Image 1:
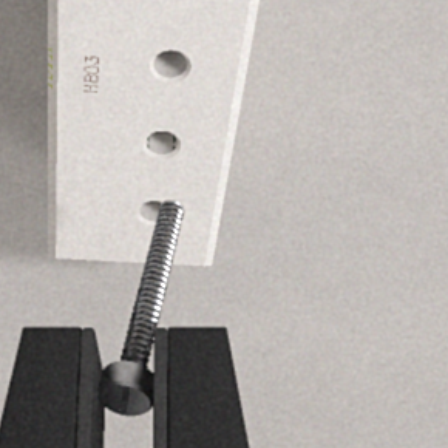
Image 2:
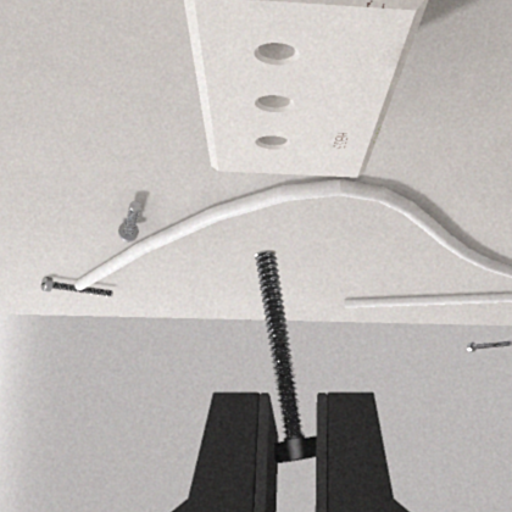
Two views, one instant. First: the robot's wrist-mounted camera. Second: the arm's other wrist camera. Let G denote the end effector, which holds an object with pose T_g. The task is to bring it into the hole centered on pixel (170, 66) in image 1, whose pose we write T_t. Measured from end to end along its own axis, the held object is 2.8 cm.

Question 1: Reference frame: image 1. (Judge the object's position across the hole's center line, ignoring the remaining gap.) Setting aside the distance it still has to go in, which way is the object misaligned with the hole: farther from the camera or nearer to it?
Farther
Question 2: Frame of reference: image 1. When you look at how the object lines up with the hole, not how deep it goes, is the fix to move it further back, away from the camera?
No
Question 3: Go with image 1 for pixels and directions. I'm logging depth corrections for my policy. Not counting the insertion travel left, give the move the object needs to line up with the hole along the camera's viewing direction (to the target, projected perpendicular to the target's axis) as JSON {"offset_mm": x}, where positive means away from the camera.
{"offset_mm": -6.5}
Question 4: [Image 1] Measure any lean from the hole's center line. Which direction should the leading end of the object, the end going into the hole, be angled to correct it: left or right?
left
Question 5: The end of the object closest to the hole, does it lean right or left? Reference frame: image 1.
It leans right.
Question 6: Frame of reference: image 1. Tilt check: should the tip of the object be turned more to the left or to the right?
left
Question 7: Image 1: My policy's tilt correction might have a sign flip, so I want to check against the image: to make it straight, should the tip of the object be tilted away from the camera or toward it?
The tip should be tilted toward the camera.
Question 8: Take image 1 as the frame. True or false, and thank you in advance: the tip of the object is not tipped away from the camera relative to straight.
False
